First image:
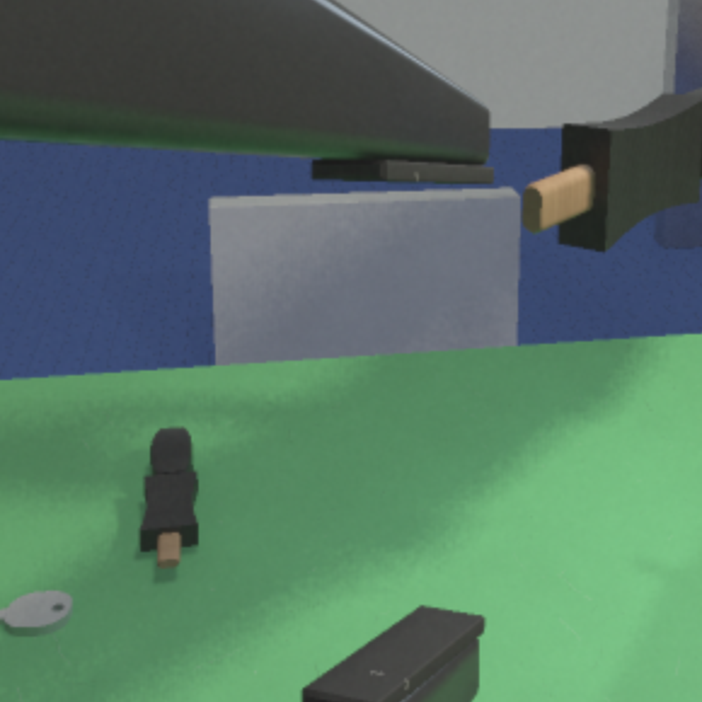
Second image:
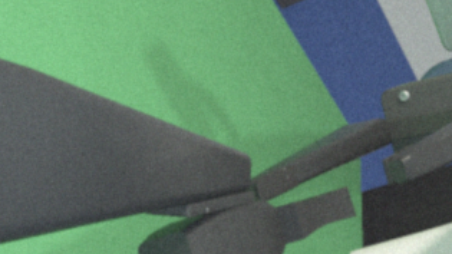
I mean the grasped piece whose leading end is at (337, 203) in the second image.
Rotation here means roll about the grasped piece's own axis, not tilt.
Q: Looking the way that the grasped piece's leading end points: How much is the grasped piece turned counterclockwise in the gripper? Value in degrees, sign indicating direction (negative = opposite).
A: 19
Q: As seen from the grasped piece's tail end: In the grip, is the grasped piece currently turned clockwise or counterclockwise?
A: Counterclockwise
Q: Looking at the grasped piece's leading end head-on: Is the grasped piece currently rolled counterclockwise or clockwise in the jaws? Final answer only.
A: Clockwise
